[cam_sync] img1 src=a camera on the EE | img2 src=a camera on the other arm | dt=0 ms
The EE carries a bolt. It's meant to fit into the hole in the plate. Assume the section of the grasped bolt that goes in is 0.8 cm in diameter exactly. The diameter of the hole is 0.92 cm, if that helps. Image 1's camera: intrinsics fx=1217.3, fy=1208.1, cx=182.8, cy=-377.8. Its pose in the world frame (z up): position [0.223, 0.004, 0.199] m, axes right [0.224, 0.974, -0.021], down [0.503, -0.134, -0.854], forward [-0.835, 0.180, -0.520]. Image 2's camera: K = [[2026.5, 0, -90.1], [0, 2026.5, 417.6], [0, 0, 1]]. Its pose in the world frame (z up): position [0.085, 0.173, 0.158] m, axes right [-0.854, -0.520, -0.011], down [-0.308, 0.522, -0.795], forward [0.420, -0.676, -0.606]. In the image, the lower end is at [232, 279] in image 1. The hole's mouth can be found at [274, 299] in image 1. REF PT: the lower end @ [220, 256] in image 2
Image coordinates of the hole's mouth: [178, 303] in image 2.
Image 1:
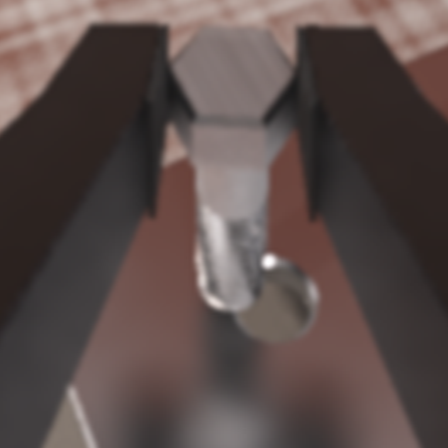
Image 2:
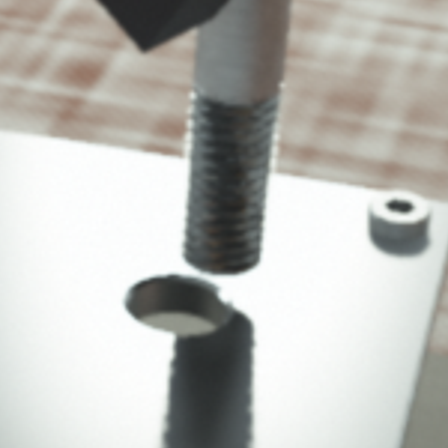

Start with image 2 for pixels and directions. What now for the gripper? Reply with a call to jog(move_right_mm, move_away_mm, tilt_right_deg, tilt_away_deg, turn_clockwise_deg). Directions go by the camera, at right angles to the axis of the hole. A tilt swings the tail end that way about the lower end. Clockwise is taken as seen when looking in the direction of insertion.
jog(-3.5, -3.6, 0, 0, 0)
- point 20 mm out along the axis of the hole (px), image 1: [277, 198]
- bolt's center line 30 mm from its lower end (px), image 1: [232, 118]
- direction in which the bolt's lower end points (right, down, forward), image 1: [0.02, 0.85, 0.52]
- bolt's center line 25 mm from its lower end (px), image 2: [245, 6]
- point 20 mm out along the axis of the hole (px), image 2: [194, 109]
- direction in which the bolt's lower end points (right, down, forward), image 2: [0.01, 0.80, 0.61]
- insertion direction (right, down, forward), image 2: [0.01, 0.80, 0.61]
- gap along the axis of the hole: 3.1 mm
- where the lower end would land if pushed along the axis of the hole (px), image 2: [218, 284]
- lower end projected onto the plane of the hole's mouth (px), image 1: [232, 293]
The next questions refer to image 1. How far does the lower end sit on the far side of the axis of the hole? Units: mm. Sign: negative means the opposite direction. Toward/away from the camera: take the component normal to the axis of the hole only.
0.5
